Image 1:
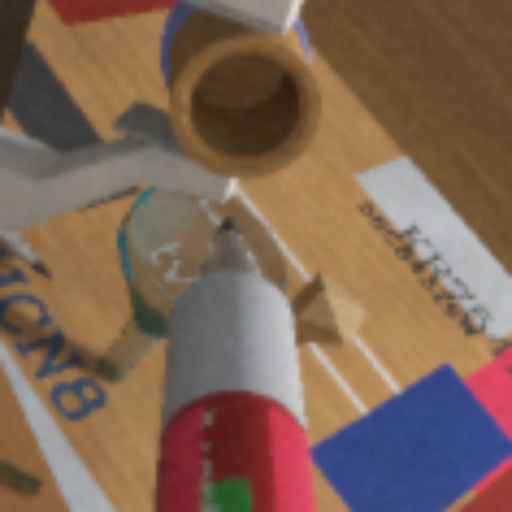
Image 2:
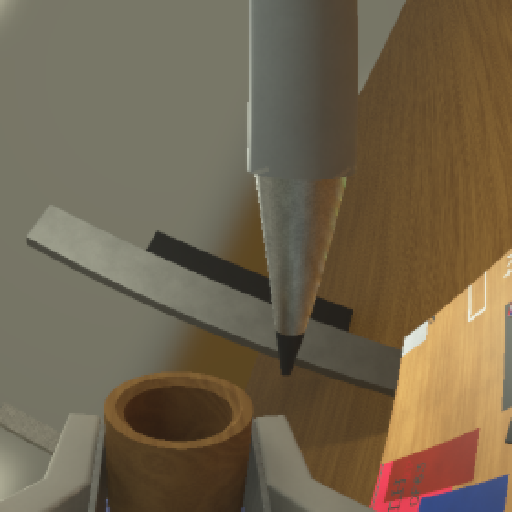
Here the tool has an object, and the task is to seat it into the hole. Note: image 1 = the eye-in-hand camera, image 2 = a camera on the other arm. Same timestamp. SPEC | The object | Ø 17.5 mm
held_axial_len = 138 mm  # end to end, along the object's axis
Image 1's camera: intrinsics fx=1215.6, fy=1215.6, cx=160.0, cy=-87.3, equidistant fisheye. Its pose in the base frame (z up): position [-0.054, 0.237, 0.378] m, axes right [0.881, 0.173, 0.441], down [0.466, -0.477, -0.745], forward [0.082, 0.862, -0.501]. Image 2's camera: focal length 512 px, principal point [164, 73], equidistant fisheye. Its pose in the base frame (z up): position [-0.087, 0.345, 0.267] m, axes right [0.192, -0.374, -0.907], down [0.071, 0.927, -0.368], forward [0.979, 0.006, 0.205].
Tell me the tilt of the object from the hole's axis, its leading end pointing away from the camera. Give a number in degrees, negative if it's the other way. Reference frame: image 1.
1.2
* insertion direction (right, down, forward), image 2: [-0.01, 1.00, -0.07]
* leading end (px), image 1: [227, 222]
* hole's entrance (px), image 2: [178, 405]
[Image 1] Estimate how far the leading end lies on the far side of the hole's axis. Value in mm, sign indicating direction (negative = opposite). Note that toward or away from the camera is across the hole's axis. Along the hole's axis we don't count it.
17.9
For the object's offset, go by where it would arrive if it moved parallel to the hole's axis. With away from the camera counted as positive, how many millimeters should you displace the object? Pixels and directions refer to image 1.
-17.9 mm
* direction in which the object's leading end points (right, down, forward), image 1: [0.04, -0.16, 0.99]
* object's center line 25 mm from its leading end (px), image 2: [297, 243]
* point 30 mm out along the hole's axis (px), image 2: [182, 244]
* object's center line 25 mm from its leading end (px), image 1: [229, 288]
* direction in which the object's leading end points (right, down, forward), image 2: [-0.01, 1.00, -0.03]
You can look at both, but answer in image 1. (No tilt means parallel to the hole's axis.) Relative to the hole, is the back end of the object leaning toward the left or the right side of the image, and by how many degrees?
Toward the left side, 2.2 degrees
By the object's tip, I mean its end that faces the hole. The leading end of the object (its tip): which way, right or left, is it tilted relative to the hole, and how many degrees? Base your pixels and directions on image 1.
Right, 2.2°
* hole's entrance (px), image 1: [245, 109]
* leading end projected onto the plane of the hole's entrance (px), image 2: [283, 393]
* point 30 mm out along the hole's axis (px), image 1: [260, 177]
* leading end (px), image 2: [285, 373]
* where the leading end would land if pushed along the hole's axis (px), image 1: [226, 211]
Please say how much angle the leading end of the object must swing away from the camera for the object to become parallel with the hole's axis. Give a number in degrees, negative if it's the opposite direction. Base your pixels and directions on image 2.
-2.5
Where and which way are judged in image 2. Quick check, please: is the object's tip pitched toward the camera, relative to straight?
No
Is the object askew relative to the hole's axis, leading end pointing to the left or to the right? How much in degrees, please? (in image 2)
0.4 deg left
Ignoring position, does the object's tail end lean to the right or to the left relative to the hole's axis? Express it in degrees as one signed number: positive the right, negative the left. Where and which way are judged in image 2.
0.4
